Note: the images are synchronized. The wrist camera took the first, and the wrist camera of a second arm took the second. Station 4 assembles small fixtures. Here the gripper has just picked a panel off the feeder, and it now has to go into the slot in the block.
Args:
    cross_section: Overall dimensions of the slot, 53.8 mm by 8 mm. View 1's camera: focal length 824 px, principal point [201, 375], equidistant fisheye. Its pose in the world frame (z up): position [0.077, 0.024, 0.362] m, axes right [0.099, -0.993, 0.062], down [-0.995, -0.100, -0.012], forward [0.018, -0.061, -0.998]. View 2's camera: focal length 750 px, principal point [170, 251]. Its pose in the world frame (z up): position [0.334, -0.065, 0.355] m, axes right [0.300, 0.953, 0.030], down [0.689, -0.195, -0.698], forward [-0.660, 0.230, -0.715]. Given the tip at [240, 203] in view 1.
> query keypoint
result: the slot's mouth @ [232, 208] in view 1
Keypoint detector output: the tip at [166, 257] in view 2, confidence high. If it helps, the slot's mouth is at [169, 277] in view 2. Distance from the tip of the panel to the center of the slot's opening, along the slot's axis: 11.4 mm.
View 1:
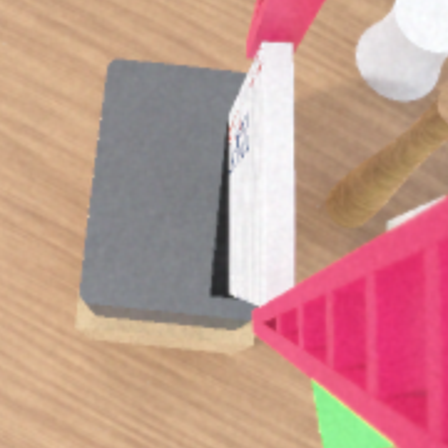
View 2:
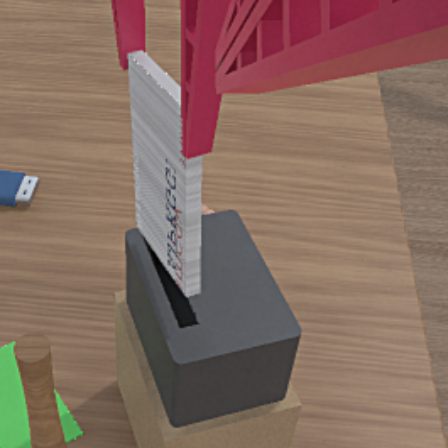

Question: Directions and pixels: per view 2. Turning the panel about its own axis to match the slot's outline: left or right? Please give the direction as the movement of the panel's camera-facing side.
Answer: Left
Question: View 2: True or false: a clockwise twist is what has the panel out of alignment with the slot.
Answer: False
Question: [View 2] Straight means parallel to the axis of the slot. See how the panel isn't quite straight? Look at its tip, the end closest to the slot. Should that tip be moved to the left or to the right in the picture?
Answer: Left
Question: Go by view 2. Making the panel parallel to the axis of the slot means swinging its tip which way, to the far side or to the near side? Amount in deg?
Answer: 8° to the far side
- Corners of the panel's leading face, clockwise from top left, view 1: [229, 114], [249, 114], [250, 294], [229, 294]
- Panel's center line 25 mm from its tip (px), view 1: [249, 196]
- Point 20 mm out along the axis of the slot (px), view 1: [239, 192]
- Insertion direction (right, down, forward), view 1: [-0.06, 0.01, 1.00]
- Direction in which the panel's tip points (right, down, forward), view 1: [-0.05, -0.13, 0.99]
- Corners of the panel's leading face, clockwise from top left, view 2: [136, 226], [149, 222], [200, 293], [186, 297]
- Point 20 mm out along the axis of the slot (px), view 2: [170, 244]
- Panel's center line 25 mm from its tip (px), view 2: [165, 207]
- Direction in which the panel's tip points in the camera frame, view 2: [0.01, 0.79, 0.61]
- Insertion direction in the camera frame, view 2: [-0.03, 0.70, 0.72]
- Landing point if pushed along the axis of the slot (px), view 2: [165, 276]
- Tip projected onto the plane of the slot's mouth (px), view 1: [235, 211]
